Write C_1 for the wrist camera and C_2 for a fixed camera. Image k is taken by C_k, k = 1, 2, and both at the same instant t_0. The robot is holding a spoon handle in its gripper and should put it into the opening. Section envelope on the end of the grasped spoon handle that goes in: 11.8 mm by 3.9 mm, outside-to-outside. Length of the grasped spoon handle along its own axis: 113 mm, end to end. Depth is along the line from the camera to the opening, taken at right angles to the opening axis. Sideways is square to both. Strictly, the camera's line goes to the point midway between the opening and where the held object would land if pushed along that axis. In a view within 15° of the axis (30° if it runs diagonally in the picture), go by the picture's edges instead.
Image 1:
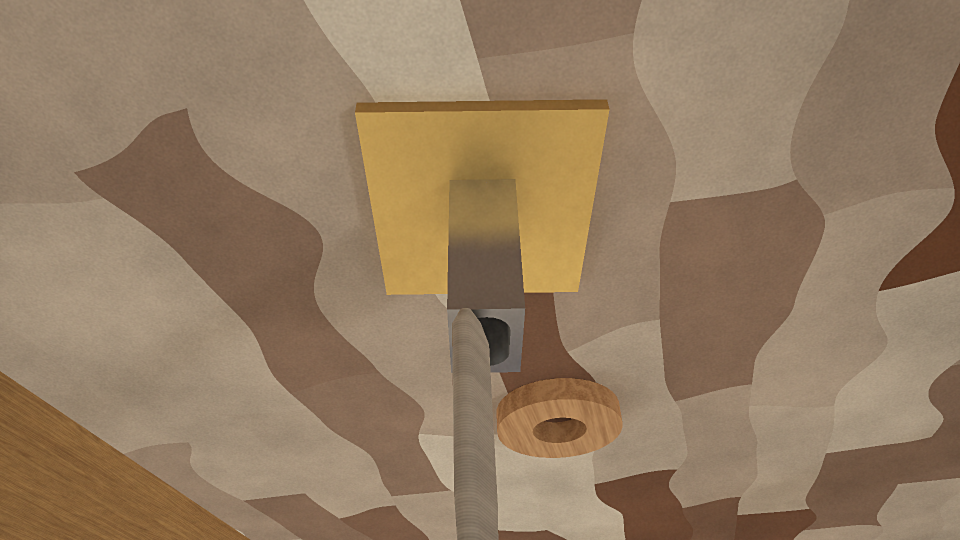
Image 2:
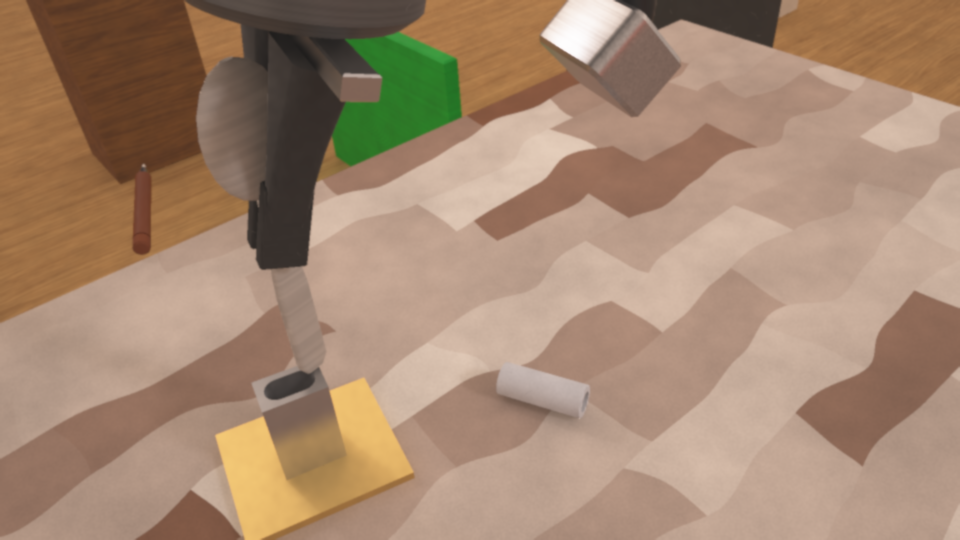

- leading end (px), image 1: [470, 318]
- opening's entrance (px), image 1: [485, 342]
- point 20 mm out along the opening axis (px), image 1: [488, 432]
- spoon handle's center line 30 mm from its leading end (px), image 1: [475, 465]
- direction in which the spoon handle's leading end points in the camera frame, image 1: [-0.04, -0.76, 0.64]
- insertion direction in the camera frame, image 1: [-0.02, -0.76, 0.65]
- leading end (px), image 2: [314, 366]
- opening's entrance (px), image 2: [289, 384]
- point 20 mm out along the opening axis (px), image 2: [276, 342]
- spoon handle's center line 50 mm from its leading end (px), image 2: [282, 255]
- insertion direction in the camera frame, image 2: [0.06, 0.77, 0.63]
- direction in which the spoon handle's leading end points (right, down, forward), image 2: [0.06, 0.76, 0.65]
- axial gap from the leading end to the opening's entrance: 0.9 mm
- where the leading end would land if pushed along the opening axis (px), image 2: [314, 368]
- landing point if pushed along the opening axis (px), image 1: [470, 314]

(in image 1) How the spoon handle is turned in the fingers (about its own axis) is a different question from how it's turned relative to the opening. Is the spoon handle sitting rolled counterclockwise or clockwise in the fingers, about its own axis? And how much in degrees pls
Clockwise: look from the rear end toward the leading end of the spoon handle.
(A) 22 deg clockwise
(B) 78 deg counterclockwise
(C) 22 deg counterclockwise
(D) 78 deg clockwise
C

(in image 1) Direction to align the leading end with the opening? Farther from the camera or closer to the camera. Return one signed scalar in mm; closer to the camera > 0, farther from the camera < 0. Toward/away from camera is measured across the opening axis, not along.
-9.9

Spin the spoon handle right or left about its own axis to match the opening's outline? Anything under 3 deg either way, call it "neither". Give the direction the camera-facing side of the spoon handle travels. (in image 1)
right

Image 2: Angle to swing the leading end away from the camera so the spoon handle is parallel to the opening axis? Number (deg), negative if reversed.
-1
